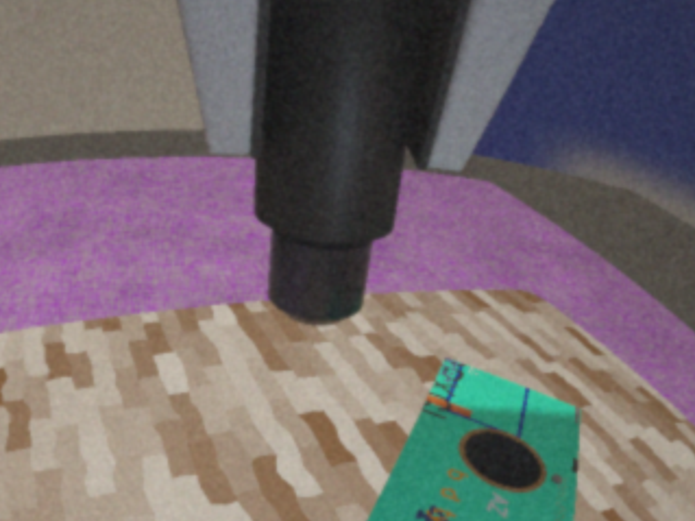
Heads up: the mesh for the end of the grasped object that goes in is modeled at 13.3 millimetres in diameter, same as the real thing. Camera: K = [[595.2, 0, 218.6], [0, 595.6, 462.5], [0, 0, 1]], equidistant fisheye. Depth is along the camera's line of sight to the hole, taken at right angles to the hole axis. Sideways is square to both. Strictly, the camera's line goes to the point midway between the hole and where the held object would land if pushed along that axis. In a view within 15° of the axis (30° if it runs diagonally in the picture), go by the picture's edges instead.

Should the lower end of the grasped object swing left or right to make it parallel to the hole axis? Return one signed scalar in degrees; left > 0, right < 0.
0
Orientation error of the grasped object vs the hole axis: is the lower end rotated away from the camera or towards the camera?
Away
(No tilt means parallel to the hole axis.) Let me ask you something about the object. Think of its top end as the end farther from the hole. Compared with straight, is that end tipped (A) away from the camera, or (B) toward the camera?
B
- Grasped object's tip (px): (314,308)
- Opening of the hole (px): (503,458)
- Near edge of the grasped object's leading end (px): (304,323)
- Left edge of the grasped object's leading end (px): (282,301)
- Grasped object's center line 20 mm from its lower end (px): (328,171)
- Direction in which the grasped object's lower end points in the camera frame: [-0.01, 0.71, 0.70]
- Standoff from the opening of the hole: 19 mm
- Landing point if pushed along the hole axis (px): (298,418)
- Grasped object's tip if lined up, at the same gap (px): (544,356)
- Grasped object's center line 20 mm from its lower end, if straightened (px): (331,169)
